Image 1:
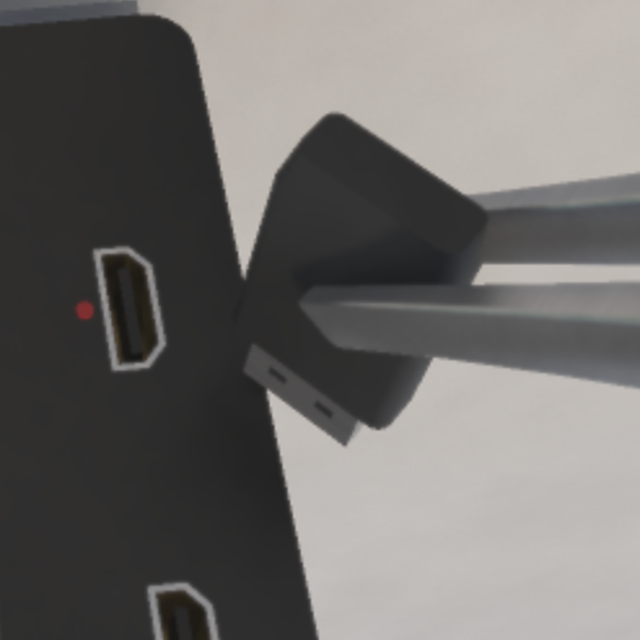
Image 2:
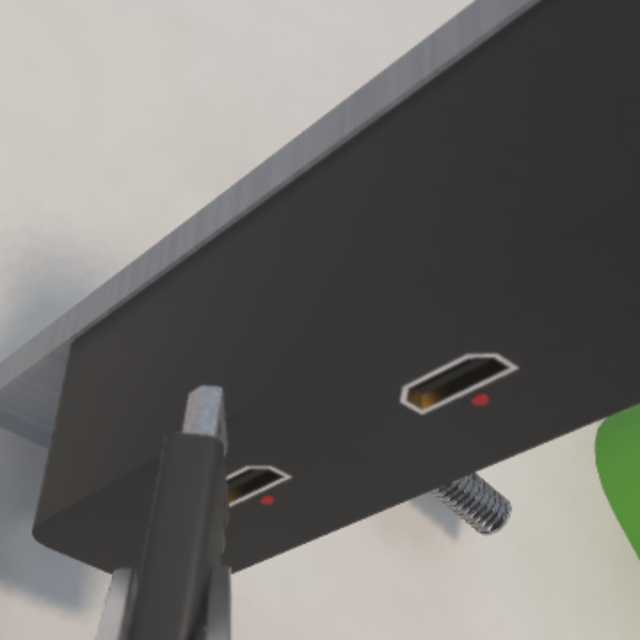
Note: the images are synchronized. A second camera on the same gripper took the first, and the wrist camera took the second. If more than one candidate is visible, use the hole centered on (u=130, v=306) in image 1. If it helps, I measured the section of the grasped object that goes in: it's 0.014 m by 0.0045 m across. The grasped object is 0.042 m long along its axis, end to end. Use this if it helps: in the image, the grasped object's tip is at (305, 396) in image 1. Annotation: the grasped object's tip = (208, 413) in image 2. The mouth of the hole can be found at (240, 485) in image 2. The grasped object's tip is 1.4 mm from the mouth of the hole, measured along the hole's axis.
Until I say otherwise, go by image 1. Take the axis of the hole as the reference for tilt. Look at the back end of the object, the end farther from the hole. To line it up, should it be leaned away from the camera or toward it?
Toward it
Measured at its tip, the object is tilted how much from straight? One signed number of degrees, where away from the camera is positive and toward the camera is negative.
-1.8°
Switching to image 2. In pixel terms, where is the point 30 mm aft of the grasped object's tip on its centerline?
(173, 626)
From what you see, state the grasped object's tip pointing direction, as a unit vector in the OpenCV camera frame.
[0.15, -0.77, 0.61]
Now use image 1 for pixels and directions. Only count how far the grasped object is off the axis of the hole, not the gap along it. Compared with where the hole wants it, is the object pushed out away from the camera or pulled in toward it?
Pulled in
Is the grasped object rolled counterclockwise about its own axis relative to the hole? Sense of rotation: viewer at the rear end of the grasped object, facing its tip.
Yes
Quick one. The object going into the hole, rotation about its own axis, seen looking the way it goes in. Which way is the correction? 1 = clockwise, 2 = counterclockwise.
1
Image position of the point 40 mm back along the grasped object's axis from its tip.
(386, 195)
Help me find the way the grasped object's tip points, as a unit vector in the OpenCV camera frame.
[-0.03, 0.52, 0.85]
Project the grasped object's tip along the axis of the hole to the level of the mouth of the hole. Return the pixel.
(303, 402)
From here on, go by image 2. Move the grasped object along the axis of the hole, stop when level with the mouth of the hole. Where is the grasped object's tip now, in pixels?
(209, 404)
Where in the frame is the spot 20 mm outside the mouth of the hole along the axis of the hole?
(228, 613)
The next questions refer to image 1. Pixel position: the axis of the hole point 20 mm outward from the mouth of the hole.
(143, 214)
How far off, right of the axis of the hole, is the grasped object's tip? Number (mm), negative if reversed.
21.3
